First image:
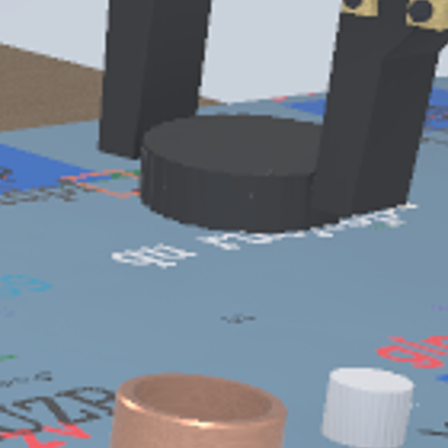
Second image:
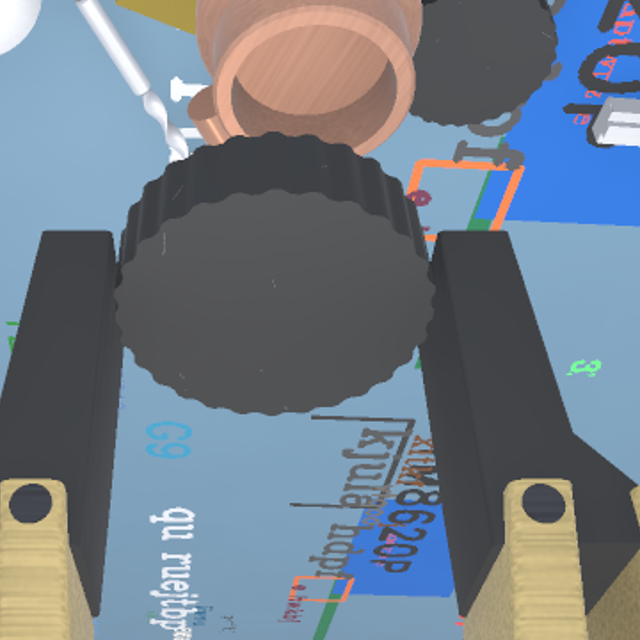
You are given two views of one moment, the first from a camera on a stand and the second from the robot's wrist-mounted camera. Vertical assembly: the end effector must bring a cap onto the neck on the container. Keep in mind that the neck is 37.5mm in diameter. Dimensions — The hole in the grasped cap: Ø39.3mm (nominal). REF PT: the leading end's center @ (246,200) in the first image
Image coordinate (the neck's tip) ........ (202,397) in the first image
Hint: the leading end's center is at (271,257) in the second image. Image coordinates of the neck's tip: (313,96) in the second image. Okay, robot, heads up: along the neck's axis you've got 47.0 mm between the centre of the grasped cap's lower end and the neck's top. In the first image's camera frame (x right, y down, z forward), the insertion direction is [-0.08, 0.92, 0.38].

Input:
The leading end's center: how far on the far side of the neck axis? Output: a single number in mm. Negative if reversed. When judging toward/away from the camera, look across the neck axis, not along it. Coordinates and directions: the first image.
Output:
-11

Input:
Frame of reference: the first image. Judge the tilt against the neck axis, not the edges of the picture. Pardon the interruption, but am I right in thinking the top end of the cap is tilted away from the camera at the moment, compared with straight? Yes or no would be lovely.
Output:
No

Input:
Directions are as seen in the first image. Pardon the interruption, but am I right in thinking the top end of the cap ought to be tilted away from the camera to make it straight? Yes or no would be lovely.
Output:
Yes

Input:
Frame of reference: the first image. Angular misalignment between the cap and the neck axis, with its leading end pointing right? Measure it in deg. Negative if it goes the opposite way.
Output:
3
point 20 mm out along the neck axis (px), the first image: (214,309)
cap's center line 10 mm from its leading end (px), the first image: (250,153)
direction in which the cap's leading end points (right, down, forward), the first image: [-0.01, 0.89, 0.45]
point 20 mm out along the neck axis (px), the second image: (319,170)
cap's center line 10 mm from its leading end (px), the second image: (273,305)
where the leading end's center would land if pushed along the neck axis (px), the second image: (264,62)
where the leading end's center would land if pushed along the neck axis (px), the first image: (216,415)

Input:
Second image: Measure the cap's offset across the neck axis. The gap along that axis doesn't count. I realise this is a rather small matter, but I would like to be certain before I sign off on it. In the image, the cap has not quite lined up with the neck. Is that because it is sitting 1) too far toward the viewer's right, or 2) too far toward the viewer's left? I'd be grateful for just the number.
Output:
2

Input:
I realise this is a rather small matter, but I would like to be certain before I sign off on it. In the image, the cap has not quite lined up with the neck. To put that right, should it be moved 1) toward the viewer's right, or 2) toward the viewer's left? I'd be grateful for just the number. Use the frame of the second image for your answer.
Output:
1
